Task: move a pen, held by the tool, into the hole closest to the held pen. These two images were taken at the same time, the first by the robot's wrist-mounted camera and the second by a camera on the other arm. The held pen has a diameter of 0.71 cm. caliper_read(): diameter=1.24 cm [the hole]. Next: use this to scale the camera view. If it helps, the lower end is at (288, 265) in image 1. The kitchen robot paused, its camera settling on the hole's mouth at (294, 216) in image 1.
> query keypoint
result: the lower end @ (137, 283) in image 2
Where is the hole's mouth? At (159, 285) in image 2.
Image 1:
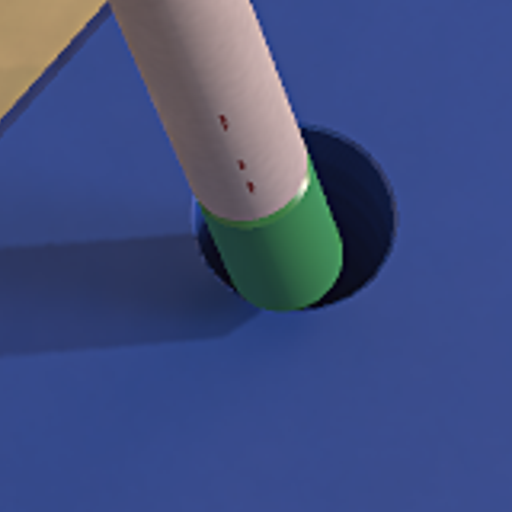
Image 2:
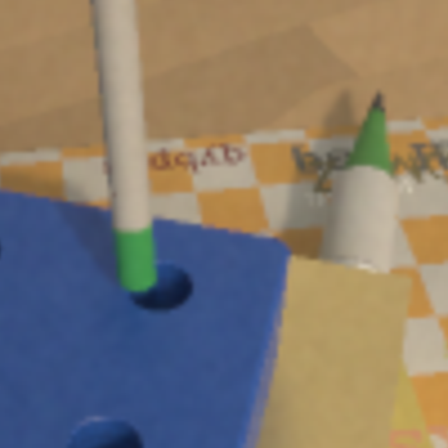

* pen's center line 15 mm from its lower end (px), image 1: (243, 154)
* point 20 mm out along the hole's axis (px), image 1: (313, 69)
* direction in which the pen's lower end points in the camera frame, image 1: [0.13, 0.54, 0.83]
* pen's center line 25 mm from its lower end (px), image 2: (127, 163)
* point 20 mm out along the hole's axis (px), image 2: (159, 206)
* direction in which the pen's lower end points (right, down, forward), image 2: [0.05, 0.81, 0.59]
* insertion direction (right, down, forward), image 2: [-0.02, 0.66, 0.75]
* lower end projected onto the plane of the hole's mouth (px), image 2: (137, 290)
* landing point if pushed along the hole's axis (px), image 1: (287, 277)

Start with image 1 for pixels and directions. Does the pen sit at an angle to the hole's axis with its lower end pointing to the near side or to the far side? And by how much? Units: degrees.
0 degrees

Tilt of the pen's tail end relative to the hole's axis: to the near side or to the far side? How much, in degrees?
0 degrees

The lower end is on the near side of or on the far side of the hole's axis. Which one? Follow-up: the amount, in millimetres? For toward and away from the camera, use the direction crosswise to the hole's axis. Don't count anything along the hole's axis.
4 mm to the near side

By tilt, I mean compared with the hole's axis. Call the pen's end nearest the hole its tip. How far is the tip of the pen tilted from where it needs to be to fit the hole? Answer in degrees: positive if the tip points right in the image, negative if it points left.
+13°

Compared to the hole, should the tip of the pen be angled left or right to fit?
Left.
